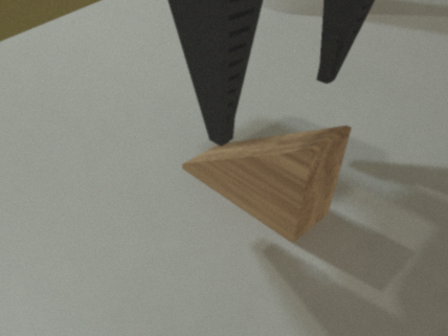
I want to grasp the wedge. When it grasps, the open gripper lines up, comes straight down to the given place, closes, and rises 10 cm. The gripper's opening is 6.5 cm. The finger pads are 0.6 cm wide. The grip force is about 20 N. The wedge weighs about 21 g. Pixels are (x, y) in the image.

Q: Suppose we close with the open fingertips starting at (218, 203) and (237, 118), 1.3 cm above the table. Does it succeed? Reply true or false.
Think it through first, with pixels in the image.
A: Way in: clear.
The fingers overlap it by 0.9 cm from their tips.
They meet a corner or a slope.
That's too steep for friction to hold.
Answer: false
